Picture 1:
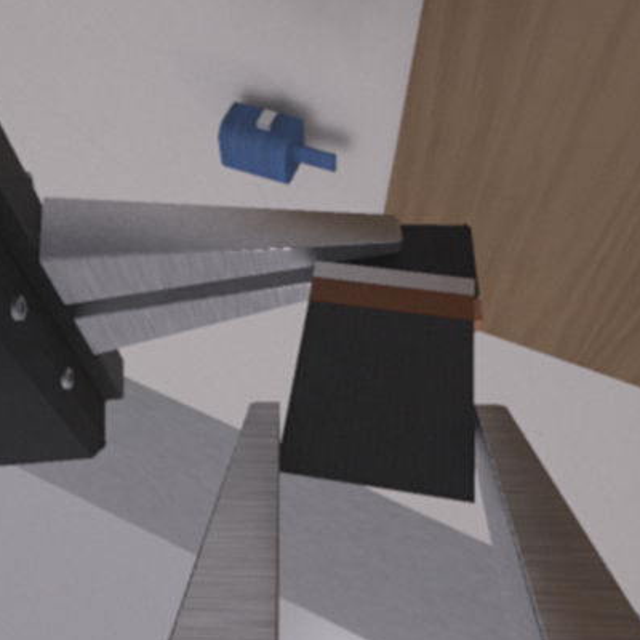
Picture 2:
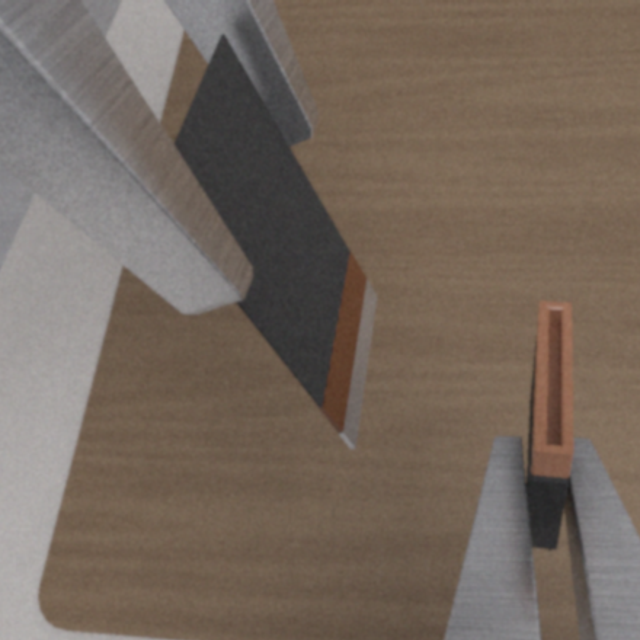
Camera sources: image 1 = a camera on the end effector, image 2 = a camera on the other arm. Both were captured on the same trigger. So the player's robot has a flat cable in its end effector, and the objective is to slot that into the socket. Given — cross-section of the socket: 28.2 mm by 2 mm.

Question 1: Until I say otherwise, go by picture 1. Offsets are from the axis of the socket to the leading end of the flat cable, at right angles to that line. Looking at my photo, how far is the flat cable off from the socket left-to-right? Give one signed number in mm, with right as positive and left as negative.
-0.8 mm

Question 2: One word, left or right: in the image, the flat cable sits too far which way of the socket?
left

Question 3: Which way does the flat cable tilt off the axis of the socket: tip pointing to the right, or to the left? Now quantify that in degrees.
Right, 6 degrees

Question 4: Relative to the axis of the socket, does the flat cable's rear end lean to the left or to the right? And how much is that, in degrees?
Left, 6 degrees

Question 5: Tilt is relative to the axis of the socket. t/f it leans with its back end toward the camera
true

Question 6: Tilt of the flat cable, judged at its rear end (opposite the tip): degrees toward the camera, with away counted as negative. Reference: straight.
18°

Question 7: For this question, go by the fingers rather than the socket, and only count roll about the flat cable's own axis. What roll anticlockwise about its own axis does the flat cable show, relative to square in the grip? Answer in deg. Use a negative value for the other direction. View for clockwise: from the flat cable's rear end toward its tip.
-1

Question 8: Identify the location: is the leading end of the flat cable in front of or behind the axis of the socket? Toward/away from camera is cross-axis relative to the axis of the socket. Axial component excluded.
In front

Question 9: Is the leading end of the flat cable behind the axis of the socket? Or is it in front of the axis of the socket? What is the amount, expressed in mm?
In front, 27.5 mm

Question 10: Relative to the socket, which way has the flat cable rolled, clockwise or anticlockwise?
Anticlockwise

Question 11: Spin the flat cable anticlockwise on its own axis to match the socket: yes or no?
No
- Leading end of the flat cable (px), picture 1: (393,271)
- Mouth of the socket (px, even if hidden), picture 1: (401,325)
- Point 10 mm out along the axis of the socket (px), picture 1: (405,370)
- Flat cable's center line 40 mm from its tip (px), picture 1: (375,458)
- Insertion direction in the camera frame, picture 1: [0.04, -0.89, 0.46]
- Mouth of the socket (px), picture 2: (554,369)
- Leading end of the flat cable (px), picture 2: (365,366)
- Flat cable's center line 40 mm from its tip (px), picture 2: (216,143)
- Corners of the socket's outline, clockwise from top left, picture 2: (549,307), (561,308), (561,444), (546,443)
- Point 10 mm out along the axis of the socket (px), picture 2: (561,317)
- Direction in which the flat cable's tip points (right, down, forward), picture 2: [0.35, 0.60, 0.72]
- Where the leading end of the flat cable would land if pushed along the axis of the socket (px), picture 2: (367,385)
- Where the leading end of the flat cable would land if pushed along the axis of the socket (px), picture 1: (392,253)

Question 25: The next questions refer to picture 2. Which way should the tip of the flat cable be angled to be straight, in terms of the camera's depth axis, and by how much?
Toward the camera, 8°

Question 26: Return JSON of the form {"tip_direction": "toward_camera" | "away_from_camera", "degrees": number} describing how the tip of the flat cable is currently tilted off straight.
{"tip_direction": "away_from_camera", "degrees": 8}
